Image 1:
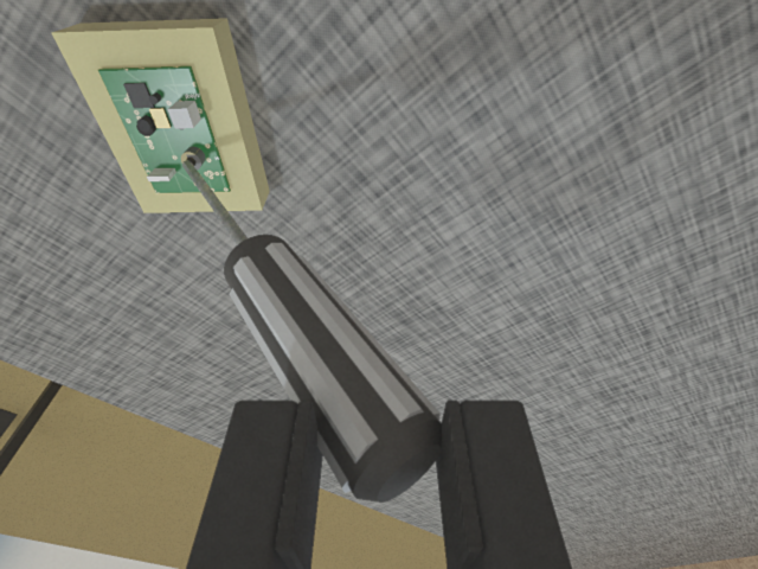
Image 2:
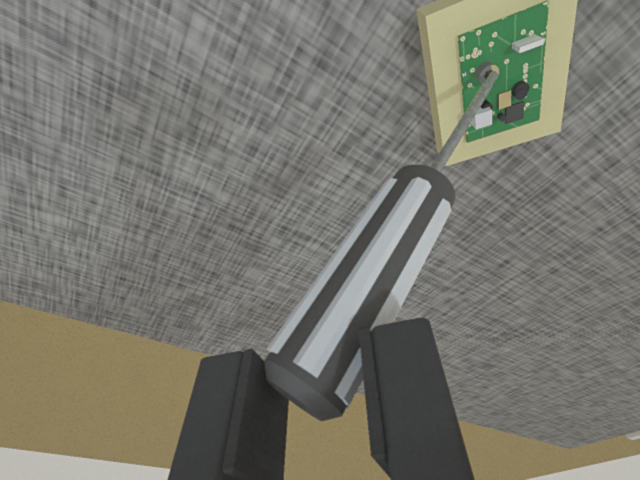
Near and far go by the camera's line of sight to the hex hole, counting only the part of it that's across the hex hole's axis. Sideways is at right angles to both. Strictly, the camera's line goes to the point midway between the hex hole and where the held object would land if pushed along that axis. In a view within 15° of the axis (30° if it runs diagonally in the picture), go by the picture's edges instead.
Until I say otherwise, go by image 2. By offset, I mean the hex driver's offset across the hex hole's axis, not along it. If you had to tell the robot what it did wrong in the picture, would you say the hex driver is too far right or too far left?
I'd say it's too far right.
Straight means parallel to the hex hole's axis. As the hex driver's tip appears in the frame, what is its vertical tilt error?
Tip tilted up
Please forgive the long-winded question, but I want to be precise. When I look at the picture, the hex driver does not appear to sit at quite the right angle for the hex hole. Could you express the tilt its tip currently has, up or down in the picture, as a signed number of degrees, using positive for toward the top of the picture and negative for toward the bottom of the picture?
+11°
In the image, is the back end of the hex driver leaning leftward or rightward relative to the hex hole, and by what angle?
Leftward, 32°
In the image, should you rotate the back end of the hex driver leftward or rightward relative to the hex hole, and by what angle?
Rightward, 32°
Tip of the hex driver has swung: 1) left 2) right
2
